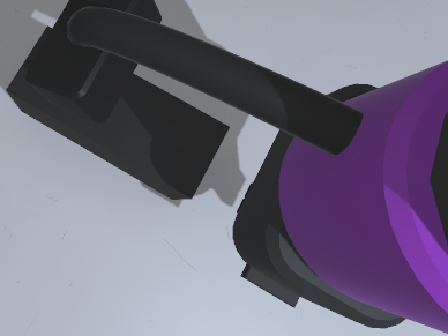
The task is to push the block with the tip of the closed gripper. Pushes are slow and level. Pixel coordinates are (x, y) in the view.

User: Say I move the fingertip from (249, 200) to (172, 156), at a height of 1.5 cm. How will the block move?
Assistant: It slides along with almost no turn.
